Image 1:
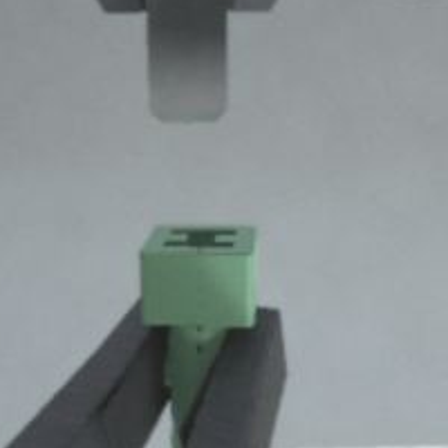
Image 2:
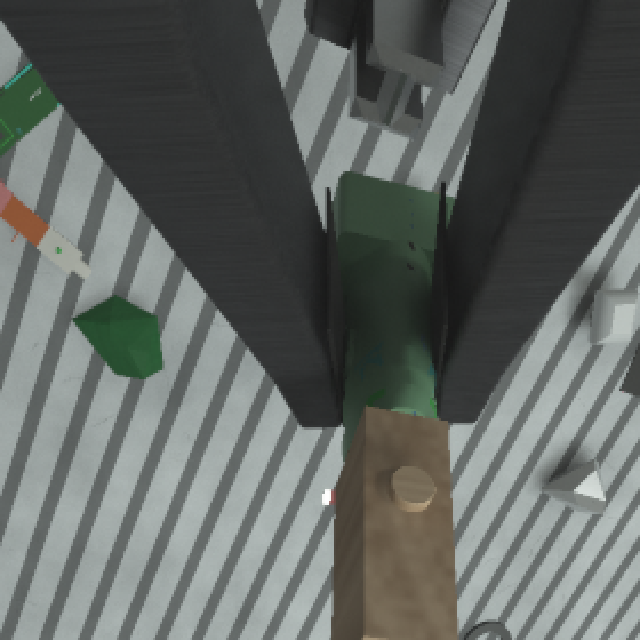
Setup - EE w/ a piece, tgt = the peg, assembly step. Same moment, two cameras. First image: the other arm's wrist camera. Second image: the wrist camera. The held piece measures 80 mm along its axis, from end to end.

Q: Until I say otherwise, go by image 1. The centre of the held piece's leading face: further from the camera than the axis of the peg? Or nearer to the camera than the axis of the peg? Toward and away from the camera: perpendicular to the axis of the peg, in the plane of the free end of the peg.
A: Further

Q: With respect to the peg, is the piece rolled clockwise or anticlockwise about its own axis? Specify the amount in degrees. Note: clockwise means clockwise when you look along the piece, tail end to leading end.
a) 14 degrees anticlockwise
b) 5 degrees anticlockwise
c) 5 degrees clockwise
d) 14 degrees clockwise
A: b

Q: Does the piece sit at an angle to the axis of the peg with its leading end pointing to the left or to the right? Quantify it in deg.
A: 0 degrees

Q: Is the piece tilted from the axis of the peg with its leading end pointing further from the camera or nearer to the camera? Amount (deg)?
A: 0 degrees

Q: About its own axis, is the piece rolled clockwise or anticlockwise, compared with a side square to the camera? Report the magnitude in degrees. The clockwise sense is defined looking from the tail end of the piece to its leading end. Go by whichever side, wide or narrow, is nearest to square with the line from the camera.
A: 6 degrees anticlockwise

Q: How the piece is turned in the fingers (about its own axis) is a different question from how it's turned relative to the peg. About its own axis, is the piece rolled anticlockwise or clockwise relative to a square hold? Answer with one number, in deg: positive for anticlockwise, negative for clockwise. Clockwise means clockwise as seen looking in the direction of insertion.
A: -17
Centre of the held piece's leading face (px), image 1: [201, 237]
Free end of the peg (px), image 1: [189, 119]
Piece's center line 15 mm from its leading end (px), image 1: [201, 312]
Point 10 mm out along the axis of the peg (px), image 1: [190, 178]
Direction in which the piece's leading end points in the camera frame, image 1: [-0.02, -0.96, -0.30]
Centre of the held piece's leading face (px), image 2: [386, 241]
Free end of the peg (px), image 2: [395, 100]
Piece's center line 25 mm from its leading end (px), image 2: [387, 353]
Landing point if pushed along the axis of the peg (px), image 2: [385, 152]
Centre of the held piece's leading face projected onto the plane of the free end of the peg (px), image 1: [199, 114]
